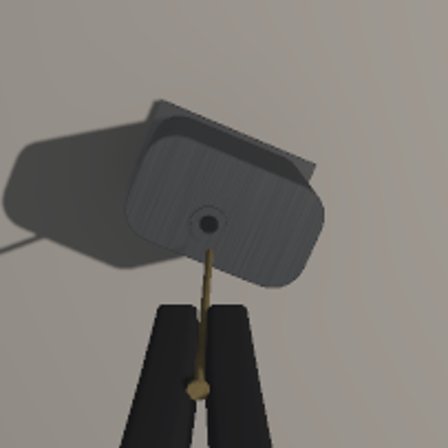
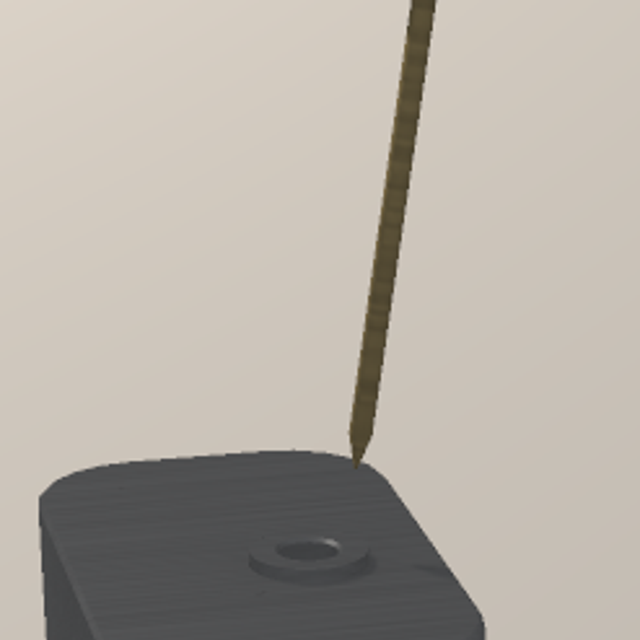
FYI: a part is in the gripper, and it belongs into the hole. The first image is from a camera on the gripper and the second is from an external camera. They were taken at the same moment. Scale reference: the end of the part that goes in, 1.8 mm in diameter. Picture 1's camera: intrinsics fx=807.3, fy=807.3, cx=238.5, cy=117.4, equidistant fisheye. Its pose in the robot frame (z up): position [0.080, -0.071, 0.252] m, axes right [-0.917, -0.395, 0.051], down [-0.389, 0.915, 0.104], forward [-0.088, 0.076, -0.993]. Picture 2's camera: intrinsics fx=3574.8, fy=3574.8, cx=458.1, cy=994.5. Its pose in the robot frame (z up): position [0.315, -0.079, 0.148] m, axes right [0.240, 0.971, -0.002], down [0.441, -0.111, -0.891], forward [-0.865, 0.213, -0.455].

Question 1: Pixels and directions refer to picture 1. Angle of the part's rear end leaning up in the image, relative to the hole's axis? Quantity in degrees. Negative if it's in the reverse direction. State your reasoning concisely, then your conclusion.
Tip at (209, 248)
50 mm back along its center line: (201, 353)
If it were straight, that would be at (214, 317)
The difference has a component of 37.7 px down in the image
At about 4.85 px/mm, that's 37.7 / 4.85 = 7.8 mm
Its rear end leans asin(7.8 / 50) = 9° that way, so its tip points up in the image
Answer: -9
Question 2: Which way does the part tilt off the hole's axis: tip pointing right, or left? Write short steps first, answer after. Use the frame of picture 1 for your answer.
Tip at (209, 248)
50 mm back along its center line: (201, 353)
If it were straight, that would be at (214, 317)
The difference has a component of 13.3 px left
At about 5.28 px/mm, that's 13.3 / 5.28 = 2.5 mm
Its rear end leans asin(2.5 / 50) = 3° that way, so its tip points right
Answer: right
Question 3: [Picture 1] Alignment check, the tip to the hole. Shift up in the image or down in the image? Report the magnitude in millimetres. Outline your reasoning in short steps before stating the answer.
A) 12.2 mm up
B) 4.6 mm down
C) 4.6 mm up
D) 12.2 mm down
Tip at (209, 248), hole at (208, 224)
Gap along the axis ≈ 5.5 mm
Pushed straight in, it lands at (209, 242)
Its miss has a component of 17.7 px down in the image
Scale that way ≈ 3.81 px/mm
Offset = 17.7 / 3.81 = 4.6 mm
Answer: C
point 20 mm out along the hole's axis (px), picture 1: (209, 245)
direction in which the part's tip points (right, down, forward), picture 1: [0.00, -0.26, 0.97]
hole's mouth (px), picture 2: (308, 548)
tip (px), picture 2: (355, 468)
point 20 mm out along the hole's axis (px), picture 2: (303, 295)
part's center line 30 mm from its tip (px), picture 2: (412, 77)
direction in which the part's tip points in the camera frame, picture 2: [-0.15, 0.90, 0.40]
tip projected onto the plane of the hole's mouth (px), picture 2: (356, 535)
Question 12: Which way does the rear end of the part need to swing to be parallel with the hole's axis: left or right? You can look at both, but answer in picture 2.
left
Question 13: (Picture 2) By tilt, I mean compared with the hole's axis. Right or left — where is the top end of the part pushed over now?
It is pushed over to the right.
